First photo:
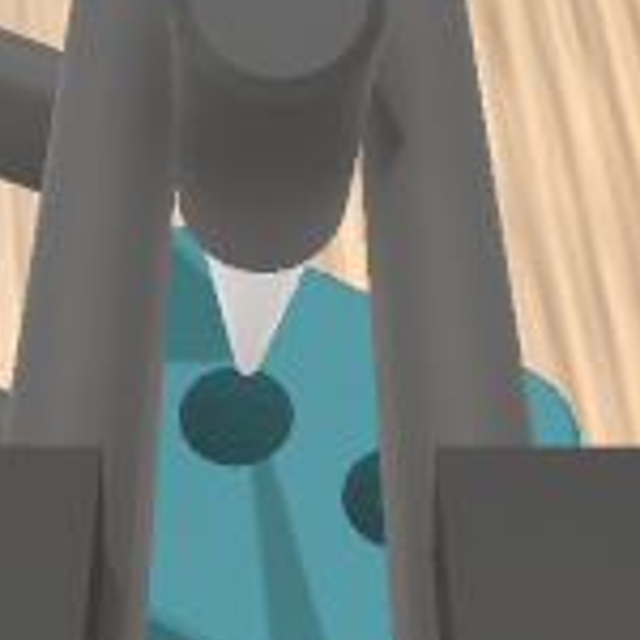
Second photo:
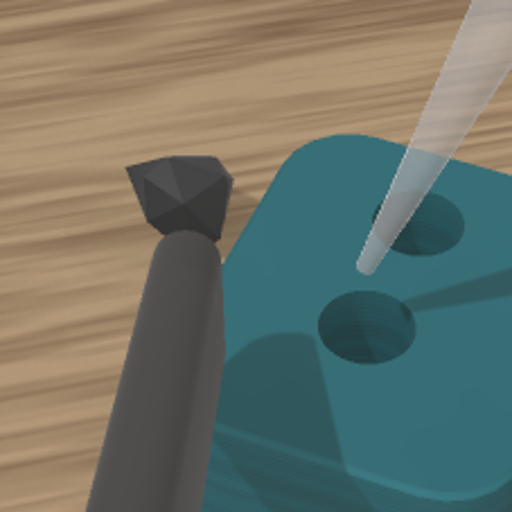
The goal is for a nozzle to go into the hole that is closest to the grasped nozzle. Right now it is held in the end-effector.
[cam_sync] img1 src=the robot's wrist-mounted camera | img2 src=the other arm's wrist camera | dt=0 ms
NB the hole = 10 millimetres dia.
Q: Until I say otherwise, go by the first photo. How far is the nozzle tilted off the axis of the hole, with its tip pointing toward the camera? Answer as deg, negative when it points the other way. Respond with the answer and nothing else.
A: -21
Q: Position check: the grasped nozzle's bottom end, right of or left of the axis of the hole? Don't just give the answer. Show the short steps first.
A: Tip at x=247, y=364, hole at x=236, y=415
Gap along the axis ≈ 7.5 mm
Pushed straight in, it lands at x=247, y=411
Its miss has a component of 11.9 px right
Scale that way ≈ 11.6 px/mm
Offset = 11.9 / 11.6 = 1.0 mm
Final answer: Right
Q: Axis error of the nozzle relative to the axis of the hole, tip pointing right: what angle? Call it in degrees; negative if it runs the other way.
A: -1
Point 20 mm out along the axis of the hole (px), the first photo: x=233, y=285
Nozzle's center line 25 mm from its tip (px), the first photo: x=253, y=295
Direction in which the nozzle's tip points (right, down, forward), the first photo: [-0.03, 0.33, 0.94]
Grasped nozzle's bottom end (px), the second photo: x=364, y=268
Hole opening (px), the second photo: x=367, y=326
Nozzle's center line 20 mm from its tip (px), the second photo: x=448, y=115
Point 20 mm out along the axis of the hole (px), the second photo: x=376, y=183
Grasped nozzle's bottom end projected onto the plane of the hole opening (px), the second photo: x=361, y=319
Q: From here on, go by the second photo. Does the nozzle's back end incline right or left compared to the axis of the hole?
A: Right
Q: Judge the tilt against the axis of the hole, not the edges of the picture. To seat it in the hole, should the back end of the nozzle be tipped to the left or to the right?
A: left
